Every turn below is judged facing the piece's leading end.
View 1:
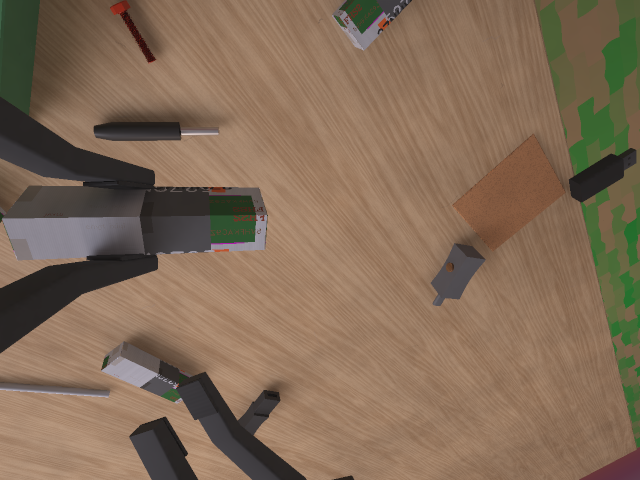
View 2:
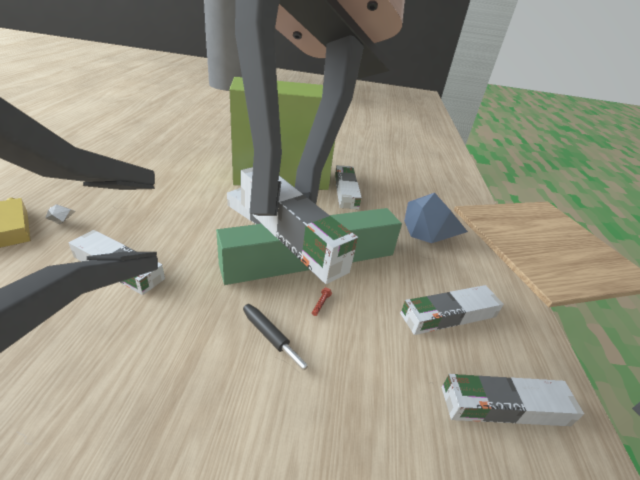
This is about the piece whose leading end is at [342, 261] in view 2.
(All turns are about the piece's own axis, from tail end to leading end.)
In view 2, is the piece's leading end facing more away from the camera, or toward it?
toward

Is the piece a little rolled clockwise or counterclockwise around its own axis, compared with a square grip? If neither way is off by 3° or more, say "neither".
counterclockwise
